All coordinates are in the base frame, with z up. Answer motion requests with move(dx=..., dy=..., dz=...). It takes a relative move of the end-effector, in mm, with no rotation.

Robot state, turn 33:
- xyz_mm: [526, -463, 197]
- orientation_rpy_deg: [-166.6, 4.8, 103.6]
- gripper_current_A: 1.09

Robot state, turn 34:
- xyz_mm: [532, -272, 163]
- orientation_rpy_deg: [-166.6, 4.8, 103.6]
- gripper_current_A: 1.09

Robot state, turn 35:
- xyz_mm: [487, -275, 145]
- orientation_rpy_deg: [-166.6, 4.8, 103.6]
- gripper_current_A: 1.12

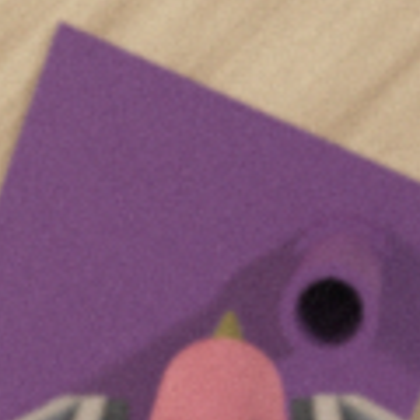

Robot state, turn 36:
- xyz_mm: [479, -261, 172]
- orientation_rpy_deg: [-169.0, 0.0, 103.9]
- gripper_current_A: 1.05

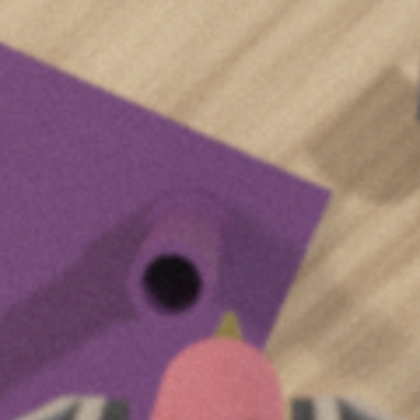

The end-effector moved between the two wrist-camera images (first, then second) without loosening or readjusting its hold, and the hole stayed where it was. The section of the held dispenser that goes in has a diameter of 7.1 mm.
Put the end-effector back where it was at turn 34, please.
move(dx=53, dy=-11, dz=-9)

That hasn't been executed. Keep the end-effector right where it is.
move(dx=0, dy=0, dz=0)
